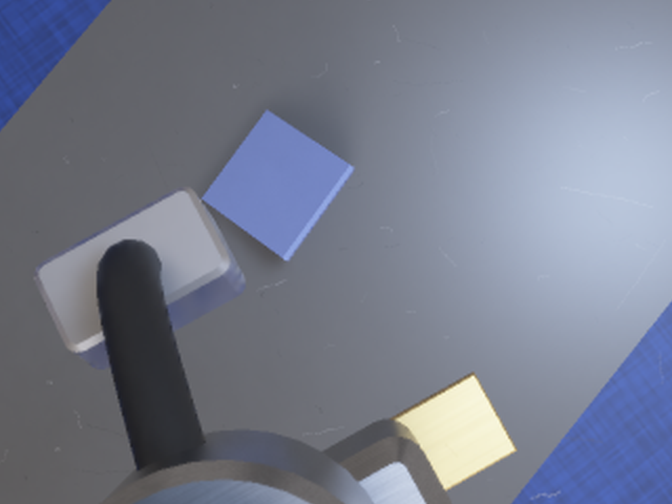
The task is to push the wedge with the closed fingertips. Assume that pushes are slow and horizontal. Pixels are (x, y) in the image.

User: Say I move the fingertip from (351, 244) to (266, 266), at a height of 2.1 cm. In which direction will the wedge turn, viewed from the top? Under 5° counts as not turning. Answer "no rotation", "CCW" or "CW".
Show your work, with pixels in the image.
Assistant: In the image, it goes mostly left.
The center of mass is at (288, 193).
The push's line passes below the center of mass.
Pushing left, below the center of mass, turns it clockwise.
Answer: CW
